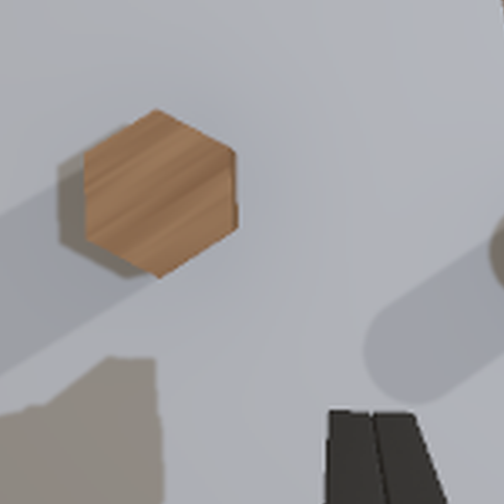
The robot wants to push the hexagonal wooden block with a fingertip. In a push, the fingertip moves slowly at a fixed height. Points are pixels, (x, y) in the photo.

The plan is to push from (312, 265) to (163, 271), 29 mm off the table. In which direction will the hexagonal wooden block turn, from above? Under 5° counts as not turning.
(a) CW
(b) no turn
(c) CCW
a

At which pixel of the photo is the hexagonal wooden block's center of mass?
(165, 192)
